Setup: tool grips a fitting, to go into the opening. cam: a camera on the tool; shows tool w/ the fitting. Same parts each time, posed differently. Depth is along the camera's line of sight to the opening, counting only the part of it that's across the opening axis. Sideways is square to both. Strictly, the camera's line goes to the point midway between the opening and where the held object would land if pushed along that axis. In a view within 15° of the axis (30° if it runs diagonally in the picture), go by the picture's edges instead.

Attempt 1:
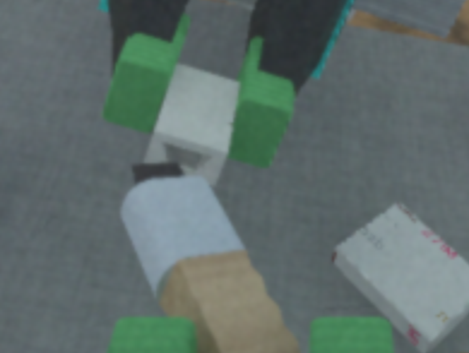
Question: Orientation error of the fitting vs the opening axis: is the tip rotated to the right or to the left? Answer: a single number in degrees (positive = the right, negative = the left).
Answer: -32
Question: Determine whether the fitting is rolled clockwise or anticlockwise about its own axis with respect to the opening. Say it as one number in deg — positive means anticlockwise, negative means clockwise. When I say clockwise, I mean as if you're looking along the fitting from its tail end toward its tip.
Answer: -2
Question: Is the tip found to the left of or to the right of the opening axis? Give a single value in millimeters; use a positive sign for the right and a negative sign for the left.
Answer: -5
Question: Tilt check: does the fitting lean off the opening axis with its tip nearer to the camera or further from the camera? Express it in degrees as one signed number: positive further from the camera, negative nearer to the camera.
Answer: 0
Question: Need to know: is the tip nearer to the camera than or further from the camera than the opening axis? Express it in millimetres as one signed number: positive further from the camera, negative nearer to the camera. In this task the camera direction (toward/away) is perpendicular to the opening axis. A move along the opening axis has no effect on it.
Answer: 0
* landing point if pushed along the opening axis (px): [157, 150]

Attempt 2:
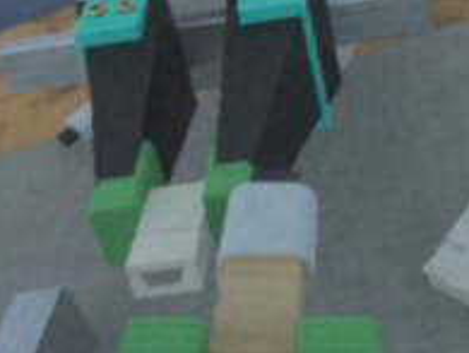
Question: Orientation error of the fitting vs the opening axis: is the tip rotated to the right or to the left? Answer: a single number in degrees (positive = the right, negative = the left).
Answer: 1
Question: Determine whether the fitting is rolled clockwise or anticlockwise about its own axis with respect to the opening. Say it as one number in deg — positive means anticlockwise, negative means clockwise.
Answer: -9
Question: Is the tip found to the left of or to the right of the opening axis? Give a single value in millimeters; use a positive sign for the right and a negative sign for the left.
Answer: 17
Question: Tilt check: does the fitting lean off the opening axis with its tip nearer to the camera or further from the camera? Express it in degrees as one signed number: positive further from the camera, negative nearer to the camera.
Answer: -1
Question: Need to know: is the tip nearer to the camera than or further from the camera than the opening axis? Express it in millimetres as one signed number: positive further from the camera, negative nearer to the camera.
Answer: -28
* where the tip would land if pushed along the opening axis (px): [277, 170]

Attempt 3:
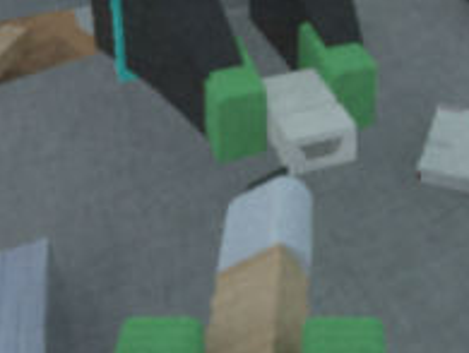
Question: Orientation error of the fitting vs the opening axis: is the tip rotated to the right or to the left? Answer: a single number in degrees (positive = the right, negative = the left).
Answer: 20
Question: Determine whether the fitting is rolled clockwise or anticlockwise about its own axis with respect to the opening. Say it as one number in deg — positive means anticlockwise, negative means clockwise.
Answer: 30
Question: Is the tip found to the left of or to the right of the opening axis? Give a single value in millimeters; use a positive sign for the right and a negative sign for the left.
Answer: -11
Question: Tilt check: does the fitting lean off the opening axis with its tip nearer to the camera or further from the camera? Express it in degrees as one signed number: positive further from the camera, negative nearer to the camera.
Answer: 10
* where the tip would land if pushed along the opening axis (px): [265, 169]

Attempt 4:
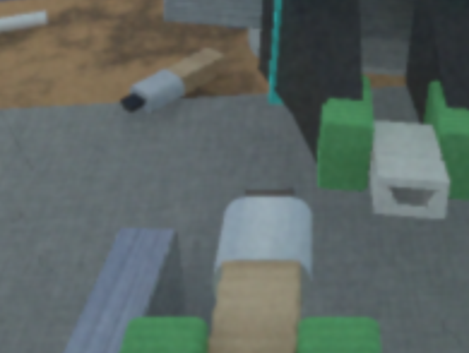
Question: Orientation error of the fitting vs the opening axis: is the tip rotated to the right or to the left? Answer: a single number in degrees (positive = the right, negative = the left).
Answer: 0
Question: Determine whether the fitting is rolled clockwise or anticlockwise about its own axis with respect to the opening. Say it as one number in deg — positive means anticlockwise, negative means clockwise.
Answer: 6
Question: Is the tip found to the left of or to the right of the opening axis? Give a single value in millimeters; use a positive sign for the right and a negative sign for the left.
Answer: -26
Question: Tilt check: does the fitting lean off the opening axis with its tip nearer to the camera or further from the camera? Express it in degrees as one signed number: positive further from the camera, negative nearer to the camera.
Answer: -1
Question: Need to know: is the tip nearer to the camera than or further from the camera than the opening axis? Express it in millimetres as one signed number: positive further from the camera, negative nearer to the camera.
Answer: -6
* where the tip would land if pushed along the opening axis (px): [272, 178]
